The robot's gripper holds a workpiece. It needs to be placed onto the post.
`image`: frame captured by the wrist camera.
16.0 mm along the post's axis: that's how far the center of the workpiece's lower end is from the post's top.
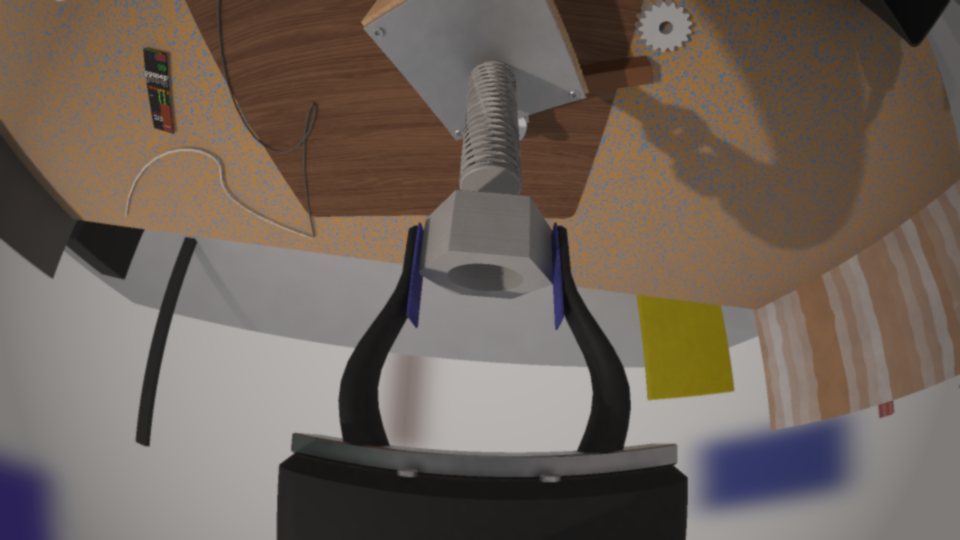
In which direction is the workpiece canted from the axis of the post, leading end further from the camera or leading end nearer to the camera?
Nearer

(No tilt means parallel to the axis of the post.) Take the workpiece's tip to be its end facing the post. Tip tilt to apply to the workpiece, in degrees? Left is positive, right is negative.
+3°

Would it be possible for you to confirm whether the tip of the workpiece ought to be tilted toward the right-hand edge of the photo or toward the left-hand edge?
It ought to be tilted toward the left-hand edge.

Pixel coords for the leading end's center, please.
(489, 223)

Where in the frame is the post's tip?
(490, 188)

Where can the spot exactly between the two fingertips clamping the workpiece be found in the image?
(487, 231)

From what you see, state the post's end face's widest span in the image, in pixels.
58 px

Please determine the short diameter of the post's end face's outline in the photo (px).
37 px

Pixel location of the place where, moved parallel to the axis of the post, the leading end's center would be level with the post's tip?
(490, 188)
